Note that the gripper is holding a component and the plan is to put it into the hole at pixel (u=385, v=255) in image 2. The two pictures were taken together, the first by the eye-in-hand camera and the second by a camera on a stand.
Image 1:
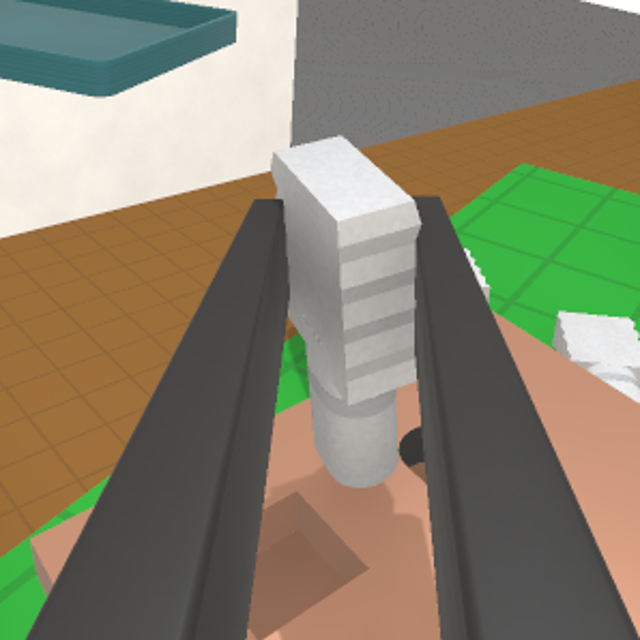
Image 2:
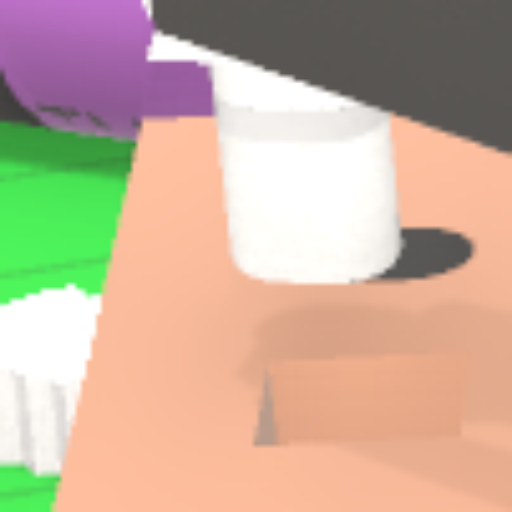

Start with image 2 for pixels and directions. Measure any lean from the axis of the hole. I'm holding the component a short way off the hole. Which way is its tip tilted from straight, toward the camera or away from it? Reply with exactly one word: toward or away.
away
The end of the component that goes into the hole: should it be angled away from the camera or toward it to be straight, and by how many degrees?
Toward the camera, 3°
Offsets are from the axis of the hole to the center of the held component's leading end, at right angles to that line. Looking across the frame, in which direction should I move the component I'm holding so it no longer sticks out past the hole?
To the right.
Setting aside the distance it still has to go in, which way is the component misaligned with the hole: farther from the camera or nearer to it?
Nearer
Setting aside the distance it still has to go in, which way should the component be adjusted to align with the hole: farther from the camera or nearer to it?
Farther
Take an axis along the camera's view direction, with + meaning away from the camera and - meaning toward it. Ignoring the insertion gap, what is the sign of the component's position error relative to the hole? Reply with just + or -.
-
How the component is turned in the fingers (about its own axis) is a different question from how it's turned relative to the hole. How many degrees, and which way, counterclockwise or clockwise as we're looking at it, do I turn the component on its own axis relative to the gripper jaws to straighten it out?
25 degrees clockwise
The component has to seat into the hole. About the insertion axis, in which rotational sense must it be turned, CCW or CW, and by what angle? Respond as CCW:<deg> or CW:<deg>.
CCW:13
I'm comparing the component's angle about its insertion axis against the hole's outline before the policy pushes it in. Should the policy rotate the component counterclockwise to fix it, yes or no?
Yes.
